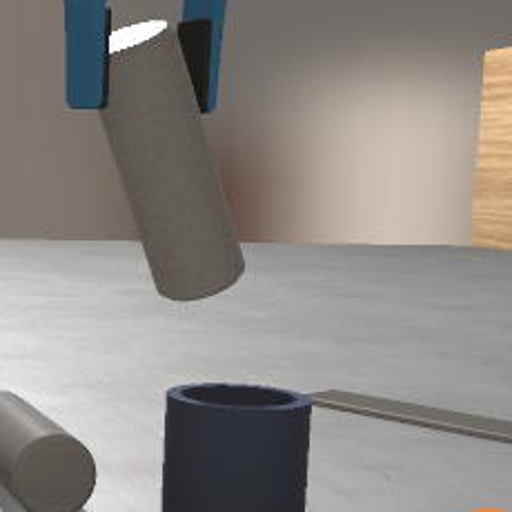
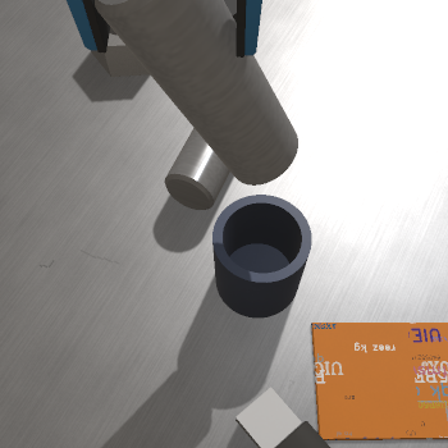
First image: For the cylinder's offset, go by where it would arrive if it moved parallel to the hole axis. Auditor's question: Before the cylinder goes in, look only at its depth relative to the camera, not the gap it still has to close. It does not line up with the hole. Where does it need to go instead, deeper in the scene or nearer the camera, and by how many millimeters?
Nearer the camera, 9 mm
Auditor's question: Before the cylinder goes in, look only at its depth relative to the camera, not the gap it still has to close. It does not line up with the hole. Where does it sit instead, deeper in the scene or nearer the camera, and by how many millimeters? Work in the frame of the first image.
Deeper in the scene, 9 mm
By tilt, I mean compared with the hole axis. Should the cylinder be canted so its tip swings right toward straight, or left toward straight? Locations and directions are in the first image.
Left
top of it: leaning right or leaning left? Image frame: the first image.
left
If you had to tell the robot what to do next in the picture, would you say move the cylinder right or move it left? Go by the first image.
I'd say move it right.
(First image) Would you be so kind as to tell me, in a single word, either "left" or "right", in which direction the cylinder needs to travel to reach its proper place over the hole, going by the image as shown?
right
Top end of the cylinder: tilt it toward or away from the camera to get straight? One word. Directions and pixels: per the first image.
away
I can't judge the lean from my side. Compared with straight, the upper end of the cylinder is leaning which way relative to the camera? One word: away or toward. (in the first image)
toward
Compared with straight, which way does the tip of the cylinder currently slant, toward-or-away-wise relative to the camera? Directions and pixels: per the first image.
Away from the camera
